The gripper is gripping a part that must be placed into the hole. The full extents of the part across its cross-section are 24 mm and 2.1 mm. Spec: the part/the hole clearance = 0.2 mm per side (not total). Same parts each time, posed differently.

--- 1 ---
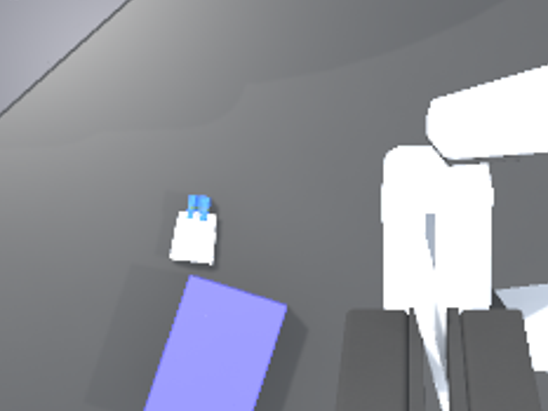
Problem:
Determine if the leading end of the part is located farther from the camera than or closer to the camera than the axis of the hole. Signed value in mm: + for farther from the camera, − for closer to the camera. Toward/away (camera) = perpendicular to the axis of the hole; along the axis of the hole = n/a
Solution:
-4
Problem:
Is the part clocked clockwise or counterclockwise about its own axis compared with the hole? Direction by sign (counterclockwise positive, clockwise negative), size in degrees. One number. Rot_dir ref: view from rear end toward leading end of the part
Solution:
+14
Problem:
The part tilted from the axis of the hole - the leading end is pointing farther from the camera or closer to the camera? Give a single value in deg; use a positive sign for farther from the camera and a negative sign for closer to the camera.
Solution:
0
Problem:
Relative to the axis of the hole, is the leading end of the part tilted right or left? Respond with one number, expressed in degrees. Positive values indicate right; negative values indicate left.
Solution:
0
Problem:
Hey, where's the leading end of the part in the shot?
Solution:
(430, 274)

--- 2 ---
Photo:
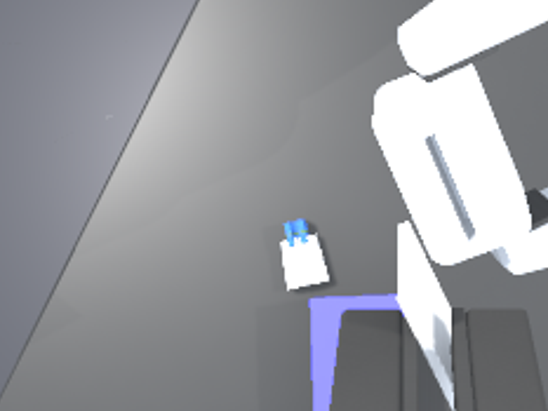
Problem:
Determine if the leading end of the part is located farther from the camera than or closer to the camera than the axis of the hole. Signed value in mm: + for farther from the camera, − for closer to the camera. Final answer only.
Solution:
+13
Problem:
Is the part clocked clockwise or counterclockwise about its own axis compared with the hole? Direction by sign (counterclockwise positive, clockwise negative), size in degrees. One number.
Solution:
+1
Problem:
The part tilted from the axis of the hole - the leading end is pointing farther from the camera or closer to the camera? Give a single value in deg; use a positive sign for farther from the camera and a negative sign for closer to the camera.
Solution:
0
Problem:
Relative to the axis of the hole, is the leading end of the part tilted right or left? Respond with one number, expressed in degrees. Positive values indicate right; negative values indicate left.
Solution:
0
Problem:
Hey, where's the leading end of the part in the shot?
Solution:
(428, 274)

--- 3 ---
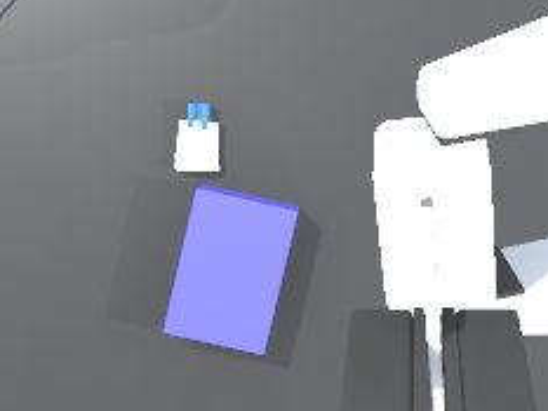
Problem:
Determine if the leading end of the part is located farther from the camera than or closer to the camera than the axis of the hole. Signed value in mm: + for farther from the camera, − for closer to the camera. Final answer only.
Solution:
0
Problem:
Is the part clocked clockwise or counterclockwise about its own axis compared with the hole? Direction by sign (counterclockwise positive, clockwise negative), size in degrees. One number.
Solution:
0
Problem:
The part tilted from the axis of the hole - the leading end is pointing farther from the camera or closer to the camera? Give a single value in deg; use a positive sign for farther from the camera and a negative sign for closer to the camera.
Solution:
0
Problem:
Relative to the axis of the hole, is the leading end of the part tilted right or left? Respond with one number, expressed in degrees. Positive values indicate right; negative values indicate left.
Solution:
0
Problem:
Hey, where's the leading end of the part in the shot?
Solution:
(430, 259)

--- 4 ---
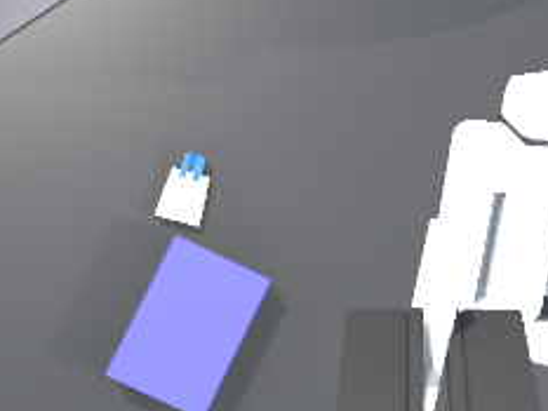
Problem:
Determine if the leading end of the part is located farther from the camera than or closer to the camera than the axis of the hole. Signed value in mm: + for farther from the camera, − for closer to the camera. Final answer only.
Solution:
+2
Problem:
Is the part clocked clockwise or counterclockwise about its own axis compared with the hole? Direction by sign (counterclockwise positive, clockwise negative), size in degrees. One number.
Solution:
-2
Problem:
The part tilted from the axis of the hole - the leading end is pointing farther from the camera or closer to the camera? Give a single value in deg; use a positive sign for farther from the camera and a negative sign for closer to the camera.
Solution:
-1
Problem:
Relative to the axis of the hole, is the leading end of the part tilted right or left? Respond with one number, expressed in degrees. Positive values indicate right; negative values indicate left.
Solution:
-4
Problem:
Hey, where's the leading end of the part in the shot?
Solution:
(423, 274)
